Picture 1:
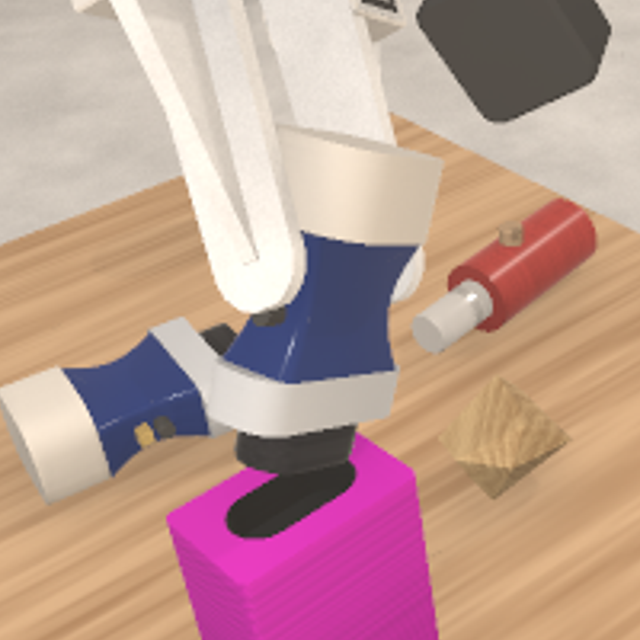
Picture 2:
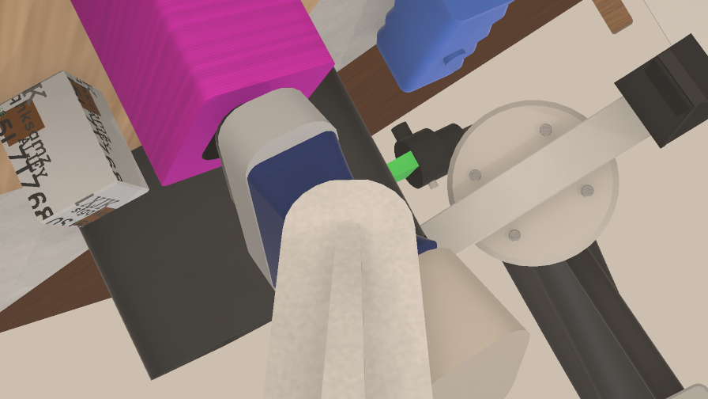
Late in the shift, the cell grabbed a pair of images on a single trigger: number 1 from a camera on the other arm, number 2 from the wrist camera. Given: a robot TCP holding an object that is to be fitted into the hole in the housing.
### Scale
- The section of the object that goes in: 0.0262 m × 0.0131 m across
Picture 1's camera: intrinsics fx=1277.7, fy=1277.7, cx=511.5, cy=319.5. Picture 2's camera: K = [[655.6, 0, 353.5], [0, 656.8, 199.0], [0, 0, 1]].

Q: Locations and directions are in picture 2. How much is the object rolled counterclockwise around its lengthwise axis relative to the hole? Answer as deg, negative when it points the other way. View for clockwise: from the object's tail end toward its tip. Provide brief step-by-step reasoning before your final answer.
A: Across its tip, its midline runs from [222, 168] to [282, 140]
Matched to the hole, that would run from [222, 162] to [282, 146]
So it's rolled about 14° counterclockwise
=> 14

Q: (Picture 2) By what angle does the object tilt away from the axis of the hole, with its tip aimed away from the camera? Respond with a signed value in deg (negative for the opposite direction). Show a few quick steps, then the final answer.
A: If it were straight, the object would be seen about 76° from end-on
It's seen about 48° from end-on
Its tail end leans 76 - 48 = 28° towards the camera, so its tip points away from the camera
=> 28

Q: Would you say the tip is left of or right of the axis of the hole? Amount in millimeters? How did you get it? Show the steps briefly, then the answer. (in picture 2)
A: Tip at [253, 154], hole at [242, 129]
Gap along the axis ≈ 6.2 mm
Pushed straight in, it lands at [238, 125]
Its miss has a component of 2.1 px left
Scale that way ≈ 5.36 px/mm
Offset = 2.1 / 5.36 = 0.4 mm
=> Left, 0.4 mm

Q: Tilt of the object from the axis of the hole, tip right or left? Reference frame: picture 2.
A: Left

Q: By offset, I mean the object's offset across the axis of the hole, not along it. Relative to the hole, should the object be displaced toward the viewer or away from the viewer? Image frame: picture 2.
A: Away from the viewer

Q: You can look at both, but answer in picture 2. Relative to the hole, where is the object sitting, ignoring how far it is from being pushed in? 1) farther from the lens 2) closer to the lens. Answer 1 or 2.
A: 2
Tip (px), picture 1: [293, 457]
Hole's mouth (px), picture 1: [292, 495]
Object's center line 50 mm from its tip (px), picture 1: [349, 189]
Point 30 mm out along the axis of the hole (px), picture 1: [263, 361]
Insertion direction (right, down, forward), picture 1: [0.07, 0.83, 0.55]
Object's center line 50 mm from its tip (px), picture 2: [417, 363]
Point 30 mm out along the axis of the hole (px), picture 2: [315, 269]
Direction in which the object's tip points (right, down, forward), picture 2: [-0.55, -0.63, 0.55]
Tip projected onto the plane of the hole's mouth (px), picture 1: [298, 483]
